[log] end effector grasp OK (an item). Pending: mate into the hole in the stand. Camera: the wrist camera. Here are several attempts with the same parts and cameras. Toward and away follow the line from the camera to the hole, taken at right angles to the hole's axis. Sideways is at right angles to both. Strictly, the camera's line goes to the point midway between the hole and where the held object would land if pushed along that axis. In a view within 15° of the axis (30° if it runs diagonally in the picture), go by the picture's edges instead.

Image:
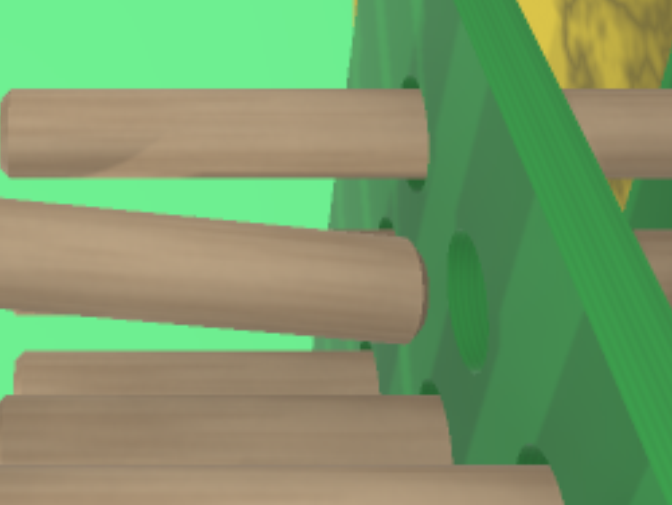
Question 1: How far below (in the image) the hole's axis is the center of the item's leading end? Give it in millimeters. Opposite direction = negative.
-0.5

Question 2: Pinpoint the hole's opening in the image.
[466, 299]

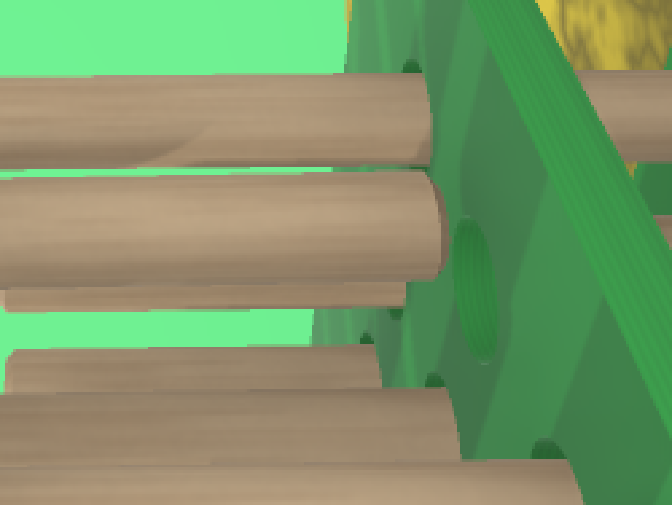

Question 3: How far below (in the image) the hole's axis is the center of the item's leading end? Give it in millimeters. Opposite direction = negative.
-3.7

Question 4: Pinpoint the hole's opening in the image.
[474, 288]
